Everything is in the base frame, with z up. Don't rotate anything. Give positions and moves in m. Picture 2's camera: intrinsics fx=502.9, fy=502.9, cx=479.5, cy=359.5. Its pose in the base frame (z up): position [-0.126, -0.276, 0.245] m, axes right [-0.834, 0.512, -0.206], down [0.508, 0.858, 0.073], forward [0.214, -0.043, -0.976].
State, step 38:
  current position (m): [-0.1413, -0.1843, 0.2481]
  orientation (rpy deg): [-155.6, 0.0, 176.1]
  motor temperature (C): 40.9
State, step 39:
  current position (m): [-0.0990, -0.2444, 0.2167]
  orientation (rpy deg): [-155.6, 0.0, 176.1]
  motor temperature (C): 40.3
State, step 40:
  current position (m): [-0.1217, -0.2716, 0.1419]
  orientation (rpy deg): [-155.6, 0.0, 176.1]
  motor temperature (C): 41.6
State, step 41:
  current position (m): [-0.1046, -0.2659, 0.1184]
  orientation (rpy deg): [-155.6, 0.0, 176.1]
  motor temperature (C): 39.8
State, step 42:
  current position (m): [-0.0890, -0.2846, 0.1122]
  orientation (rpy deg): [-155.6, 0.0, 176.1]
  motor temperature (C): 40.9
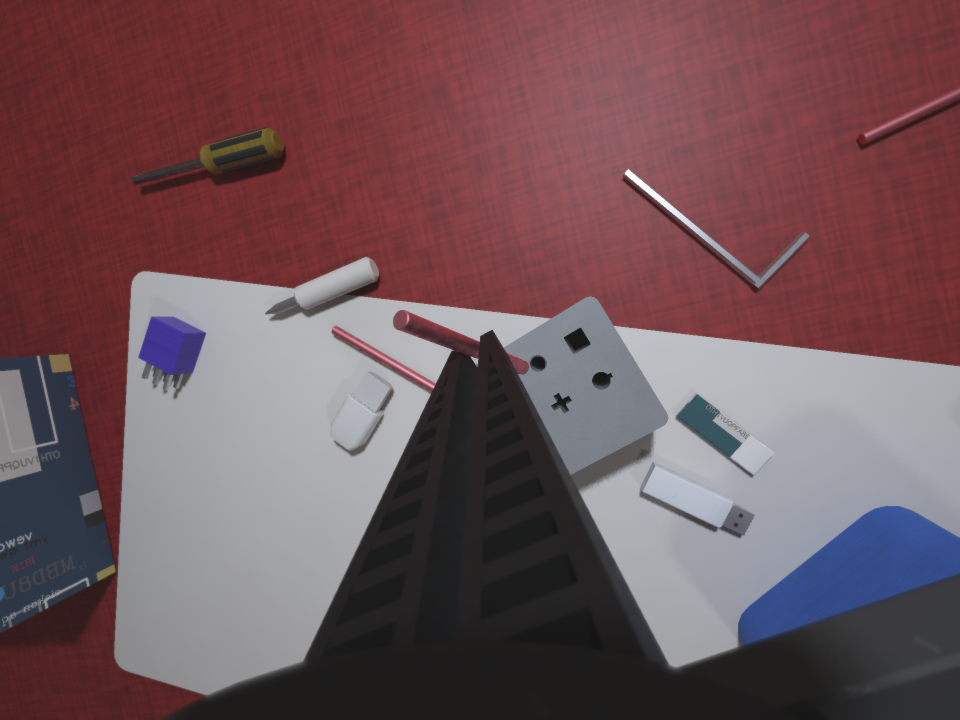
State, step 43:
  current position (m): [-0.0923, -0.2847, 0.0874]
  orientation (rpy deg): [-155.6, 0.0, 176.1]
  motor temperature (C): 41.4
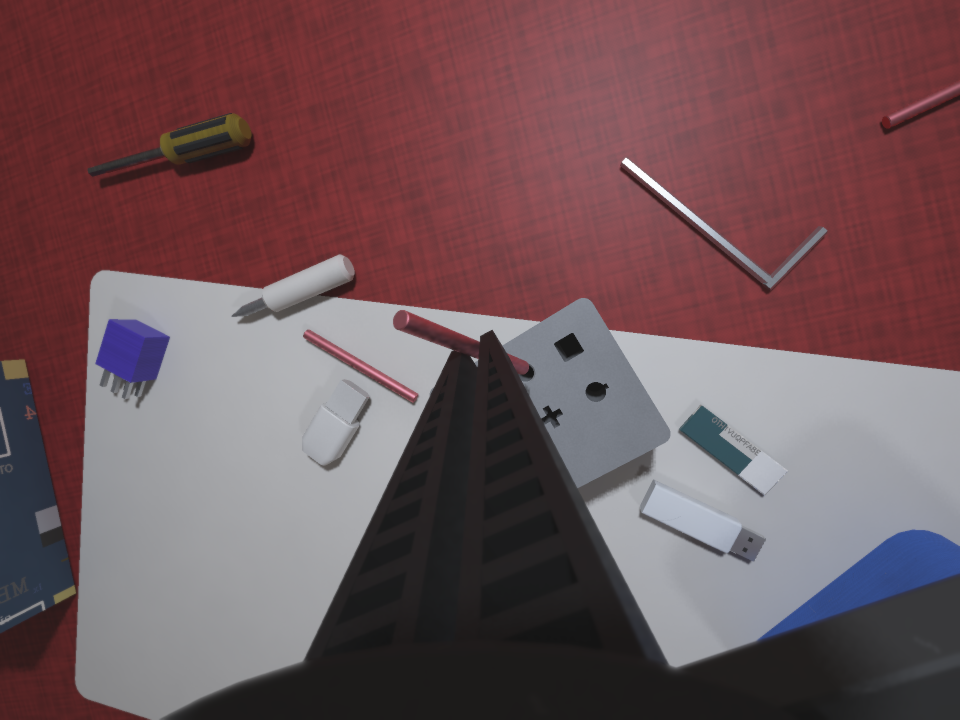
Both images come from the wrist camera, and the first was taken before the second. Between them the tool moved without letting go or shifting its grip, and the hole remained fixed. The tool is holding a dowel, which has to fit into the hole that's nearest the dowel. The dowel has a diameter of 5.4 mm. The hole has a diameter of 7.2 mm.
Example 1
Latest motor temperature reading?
41.4 C

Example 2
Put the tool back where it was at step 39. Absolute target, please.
[-0.0990, -0.2444, 0.2167]
